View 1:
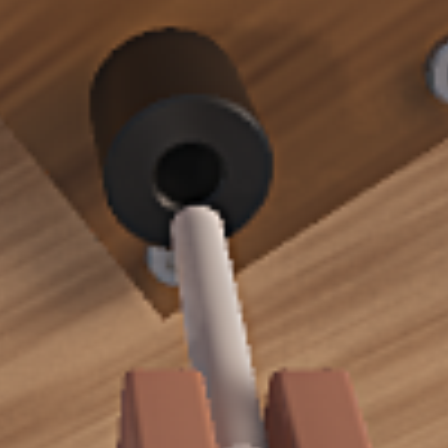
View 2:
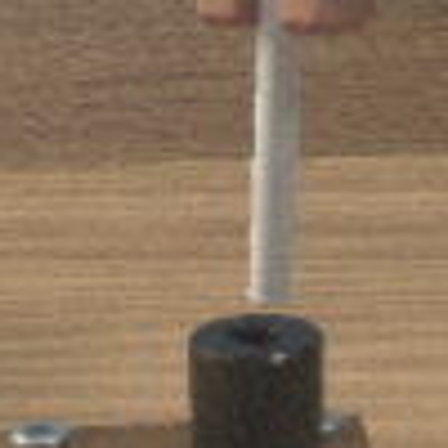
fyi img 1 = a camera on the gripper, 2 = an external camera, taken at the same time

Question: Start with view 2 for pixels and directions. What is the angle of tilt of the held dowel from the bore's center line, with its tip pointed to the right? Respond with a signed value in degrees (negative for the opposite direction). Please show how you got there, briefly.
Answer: Tip at (269, 301)
20 mm back along its center line: (277, 105)
If it were straight, that would be at (267, 103)
The difference has a component of 9.9 px to the right
At about 10.53 px/mm, that's 9.9 / 10.53 = 0.9 mm
Its rear end leans asin(0.9 / 20) = 3° that way, so its tip points to the left
Answer: -3
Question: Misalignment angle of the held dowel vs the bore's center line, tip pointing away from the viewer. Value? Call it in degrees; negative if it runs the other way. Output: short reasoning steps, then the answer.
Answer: Tip at (269, 301)
20 mm back along its center line: (277, 105)
If it were straight, that would be at (267, 103)
The difference has a component of 1.5 px toward the viewer
At about 2.5 px/mm, that's 1.5 / 2.5 = 0.6 mm
Its rear end leans asin(0.6 / 20) = 2° that way, so its tip points away from the viewer
Answer: +2
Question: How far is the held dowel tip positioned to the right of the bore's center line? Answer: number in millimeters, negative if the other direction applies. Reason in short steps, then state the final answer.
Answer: Tip at (269, 301), bore at (256, 334)
Gap along the axis ≈ 2.4 mm
Pushed straight in, it lands at (269, 324)
Its miss has a component of 13.9 px to the right
Scale that way ≈ 10.13 px/mm
Offset = 13.9 / 10.13 = 1.4 mm
Answer: +1.4
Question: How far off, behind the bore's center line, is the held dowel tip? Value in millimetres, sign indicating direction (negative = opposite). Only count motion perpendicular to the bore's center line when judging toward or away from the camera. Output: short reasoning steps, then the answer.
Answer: View 2: tip at (269, 301), bore at (256, 334)
View 1: tip at (195, 227), bore at (188, 176)
Let g be the gap along the axis, d the offset away from view 2's camera, and s the offset to the right in view 2
s ≈ 1.4 mm
In view 2 it looks 3.3 mm out along the axis: 0.94 g + 0.33 d = 3.3
In view 1 it looks 3.9 mm out along the axis: 0.43 g + 0.88 d + 0.21 s = 3.9
Solving: g = 2.5 mm, d = 2.9 mm
Answer: +2.9
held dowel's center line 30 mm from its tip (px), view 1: (233, 436)
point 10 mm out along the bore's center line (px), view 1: (206, 232)
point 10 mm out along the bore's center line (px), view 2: (254, 237)
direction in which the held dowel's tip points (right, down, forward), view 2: [0.03, 0.90, 0.44]
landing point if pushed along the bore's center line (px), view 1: (191, 213)
